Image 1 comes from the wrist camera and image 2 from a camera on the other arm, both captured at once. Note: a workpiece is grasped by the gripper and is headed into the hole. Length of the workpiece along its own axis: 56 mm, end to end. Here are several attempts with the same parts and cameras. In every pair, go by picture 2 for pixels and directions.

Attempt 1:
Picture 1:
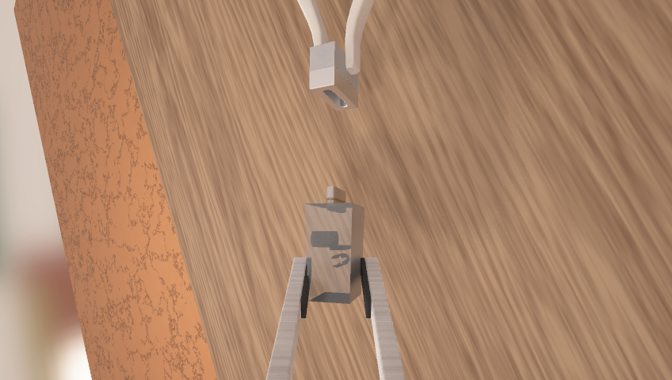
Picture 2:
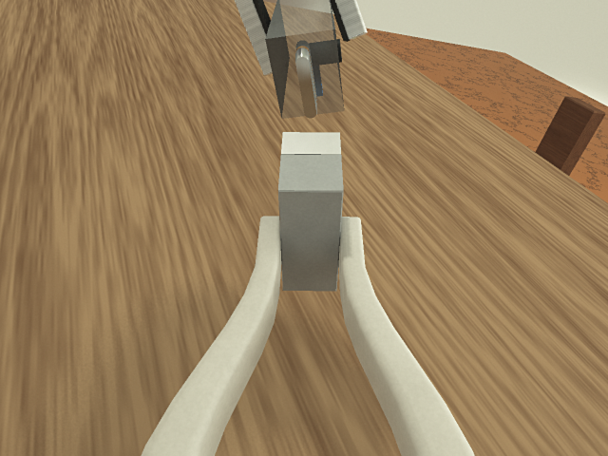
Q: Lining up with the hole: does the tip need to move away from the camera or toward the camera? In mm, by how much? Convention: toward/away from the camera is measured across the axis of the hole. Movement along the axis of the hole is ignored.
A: Away, 1.3 mm
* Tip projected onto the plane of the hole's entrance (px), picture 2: (304, 180)
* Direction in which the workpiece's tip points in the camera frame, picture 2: [-0.02, 0.69, -0.72]
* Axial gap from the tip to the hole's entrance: 51.9 mm

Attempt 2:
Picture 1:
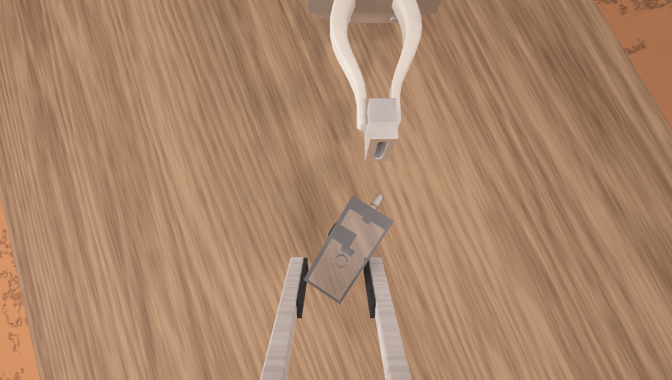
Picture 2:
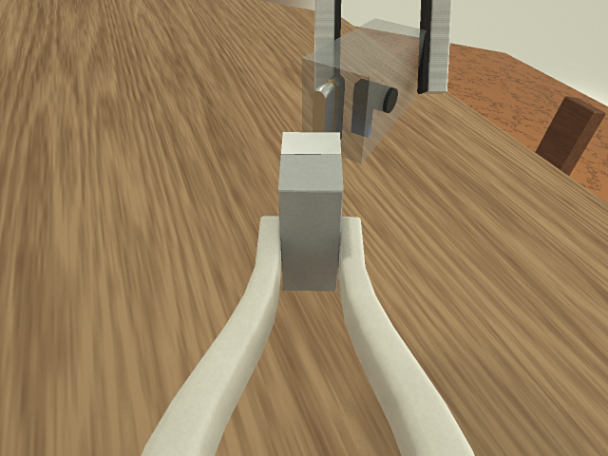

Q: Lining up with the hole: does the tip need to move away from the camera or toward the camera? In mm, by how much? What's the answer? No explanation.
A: Away, 0.7 mm
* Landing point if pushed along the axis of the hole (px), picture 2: (318, 182)
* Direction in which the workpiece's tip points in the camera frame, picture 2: [-0.55, 0.57, -0.61]
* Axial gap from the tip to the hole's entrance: 29.7 mm

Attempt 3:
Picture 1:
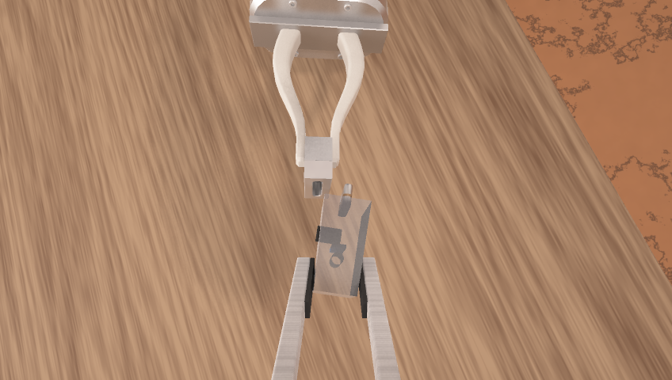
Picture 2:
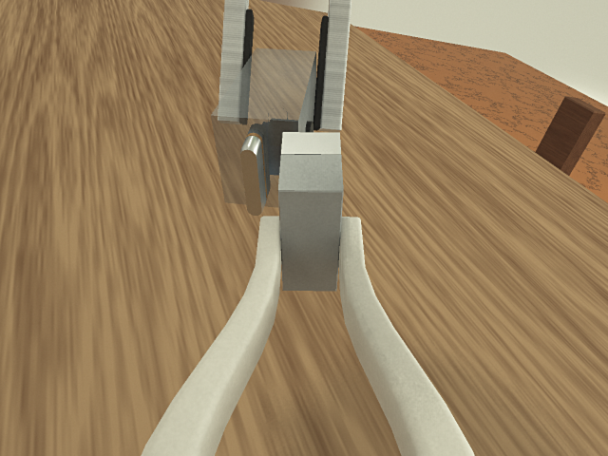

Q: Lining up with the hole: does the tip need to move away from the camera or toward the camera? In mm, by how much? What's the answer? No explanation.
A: Toward, 2.1 mm
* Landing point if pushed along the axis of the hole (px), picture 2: (251, 185)
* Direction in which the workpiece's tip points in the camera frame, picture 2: [-0.16, 0.69, -0.71]
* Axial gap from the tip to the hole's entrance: 0.5 mm

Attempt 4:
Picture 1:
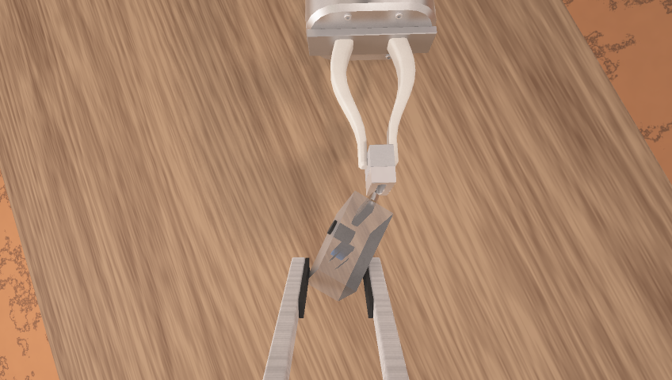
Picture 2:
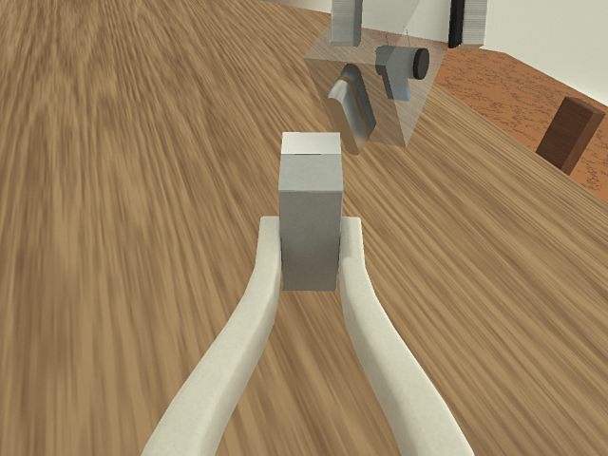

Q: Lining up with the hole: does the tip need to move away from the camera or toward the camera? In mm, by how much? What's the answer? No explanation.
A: Away, 11.4 mm
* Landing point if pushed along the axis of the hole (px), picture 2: (345, 149)
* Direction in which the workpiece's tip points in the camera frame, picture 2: [-0.45, 0.82, -0.35]
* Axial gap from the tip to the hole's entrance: 10.2 mm
